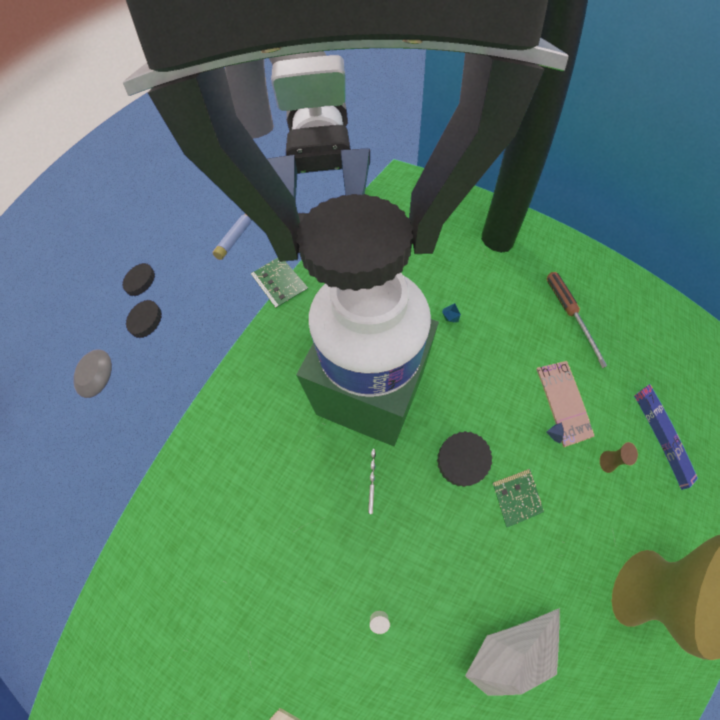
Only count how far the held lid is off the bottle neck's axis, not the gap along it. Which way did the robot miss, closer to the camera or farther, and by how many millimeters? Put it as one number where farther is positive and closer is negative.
-6.4 mm
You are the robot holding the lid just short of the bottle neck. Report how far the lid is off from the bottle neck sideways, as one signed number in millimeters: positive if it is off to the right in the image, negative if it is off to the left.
-5.9 mm
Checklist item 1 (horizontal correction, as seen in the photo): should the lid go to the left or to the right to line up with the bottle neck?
Right
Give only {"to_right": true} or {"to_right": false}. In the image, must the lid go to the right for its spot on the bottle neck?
{"to_right": true}
